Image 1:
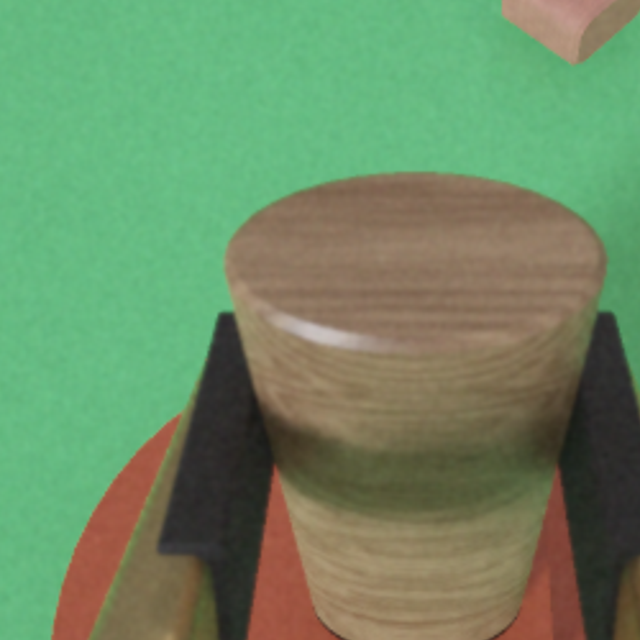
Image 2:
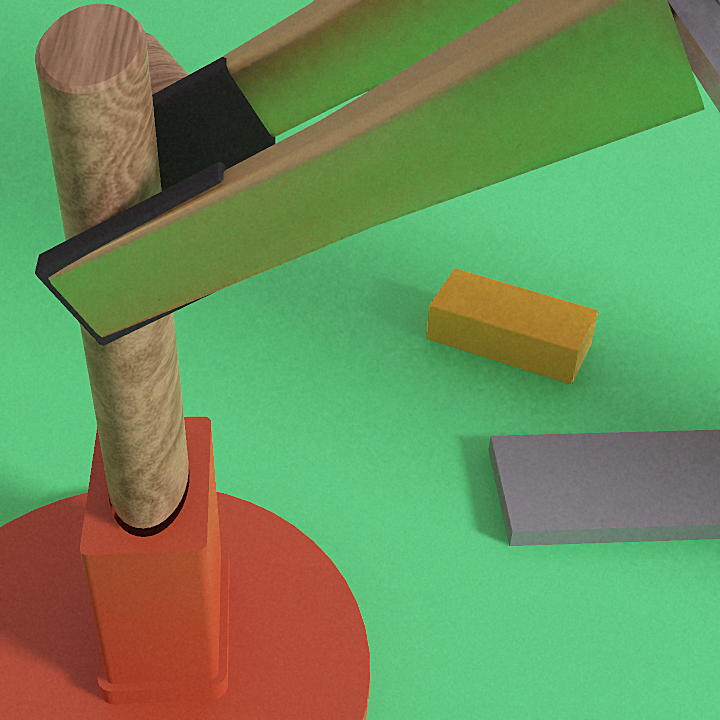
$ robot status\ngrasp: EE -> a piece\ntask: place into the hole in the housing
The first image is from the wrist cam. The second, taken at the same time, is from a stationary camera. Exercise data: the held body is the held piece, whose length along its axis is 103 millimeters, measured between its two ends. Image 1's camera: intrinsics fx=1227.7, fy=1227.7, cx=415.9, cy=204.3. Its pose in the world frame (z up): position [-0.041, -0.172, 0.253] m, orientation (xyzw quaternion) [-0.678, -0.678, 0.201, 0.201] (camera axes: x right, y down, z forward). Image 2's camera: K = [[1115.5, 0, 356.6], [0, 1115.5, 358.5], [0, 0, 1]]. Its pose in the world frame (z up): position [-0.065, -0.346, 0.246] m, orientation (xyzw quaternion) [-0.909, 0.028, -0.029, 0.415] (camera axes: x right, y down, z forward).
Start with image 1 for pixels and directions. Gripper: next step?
It's lined up and straight, so slide it straight in.
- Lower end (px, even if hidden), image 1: [417, 596]
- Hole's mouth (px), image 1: [417, 598]
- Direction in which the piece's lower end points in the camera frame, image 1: [0.00, 0.54, 0.84]
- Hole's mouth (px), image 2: [149, 481]
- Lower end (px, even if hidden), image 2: [148, 475]
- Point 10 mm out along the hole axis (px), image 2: [145, 449]
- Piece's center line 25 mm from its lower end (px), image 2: [137, 393]
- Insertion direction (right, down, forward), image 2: [-0.03, 0.76, 0.65]
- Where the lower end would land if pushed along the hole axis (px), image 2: [149, 481]
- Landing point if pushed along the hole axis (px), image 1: [417, 599]
